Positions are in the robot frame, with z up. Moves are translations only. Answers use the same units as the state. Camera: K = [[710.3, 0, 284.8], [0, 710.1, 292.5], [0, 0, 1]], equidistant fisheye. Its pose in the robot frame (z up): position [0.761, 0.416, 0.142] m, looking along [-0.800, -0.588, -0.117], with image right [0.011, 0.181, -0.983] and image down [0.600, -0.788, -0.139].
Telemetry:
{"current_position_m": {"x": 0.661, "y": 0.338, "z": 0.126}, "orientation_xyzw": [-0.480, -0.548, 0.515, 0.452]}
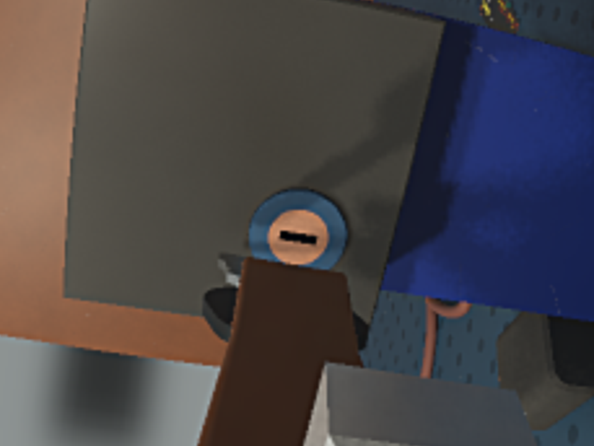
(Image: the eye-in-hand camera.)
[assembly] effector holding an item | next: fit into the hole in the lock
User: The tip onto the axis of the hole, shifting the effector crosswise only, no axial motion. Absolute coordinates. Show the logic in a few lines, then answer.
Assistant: Now at {"x": 0.661, "y": 0.338, "z": 0.126}
Move by {"x": -0.001, "y": 0.004, "z": -0.017}
x: 0.661 - 0.001 = 0.660
y: 0.338 + 0.004 = 0.342
z: 0.126 - 0.017 = 0.109
So: {"x": 0.660, "y": 0.342, "z": 0.109}
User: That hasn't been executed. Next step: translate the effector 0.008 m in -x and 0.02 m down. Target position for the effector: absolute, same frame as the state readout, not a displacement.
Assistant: {"x": 0.653, "y": 0.338, "z": 0.106}
